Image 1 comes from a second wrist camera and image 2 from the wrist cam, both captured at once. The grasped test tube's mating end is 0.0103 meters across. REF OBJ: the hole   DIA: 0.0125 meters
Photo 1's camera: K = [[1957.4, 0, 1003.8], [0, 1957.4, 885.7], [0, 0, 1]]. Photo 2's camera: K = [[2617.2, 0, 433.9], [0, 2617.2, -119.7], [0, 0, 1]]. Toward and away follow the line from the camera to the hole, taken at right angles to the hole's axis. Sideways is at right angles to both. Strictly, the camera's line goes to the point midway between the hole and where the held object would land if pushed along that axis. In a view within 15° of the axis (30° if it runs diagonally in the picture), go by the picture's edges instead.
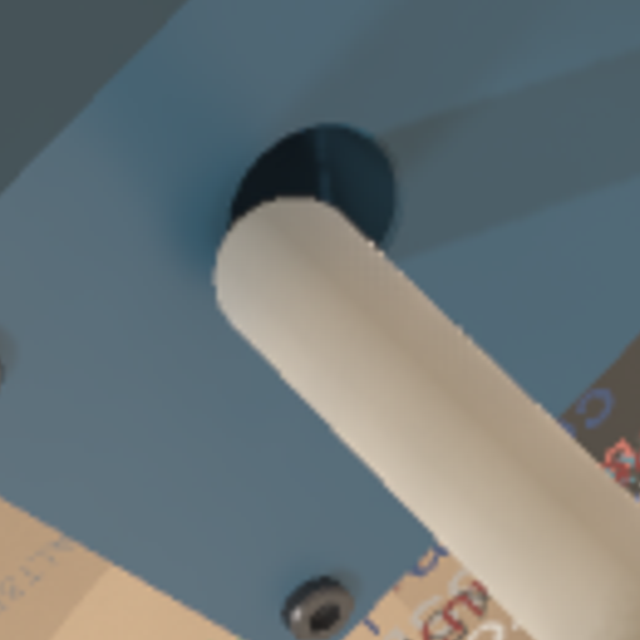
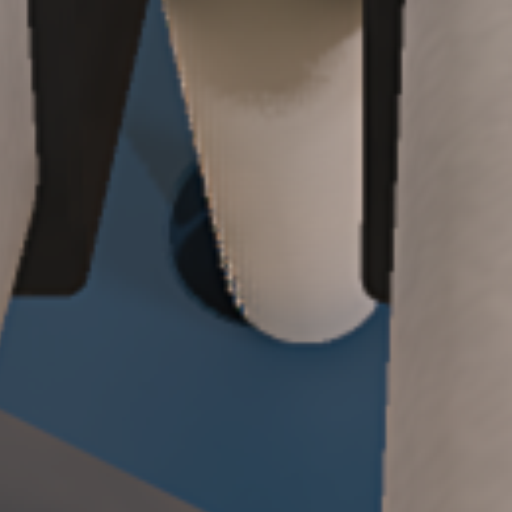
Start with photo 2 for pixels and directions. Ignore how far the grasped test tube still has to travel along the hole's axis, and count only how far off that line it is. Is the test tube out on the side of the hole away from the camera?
No
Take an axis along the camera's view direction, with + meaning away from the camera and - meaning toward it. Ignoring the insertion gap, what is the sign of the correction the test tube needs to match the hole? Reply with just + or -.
+
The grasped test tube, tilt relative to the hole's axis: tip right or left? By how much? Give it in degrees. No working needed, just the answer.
0°
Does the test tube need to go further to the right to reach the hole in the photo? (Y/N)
N
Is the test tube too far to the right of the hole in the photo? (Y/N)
Y
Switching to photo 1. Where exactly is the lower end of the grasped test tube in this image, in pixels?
[280, 262]
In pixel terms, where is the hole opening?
[318, 214]
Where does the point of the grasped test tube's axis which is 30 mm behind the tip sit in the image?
[539, 523]
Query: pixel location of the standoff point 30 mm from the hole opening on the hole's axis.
[576, 466]
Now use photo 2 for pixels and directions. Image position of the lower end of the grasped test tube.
[308, 267]
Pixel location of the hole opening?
[265, 227]
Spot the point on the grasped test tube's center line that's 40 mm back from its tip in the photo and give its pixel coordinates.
[277, 32]
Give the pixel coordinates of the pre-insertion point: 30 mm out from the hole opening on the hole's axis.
[236, 58]
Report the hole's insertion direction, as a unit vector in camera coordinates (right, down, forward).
[-0.01, 0.42, 0.91]
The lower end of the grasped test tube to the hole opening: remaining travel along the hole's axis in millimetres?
2.4 mm
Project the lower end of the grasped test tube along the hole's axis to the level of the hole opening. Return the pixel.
[309, 277]
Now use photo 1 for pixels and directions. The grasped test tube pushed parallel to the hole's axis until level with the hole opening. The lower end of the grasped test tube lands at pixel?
[261, 243]
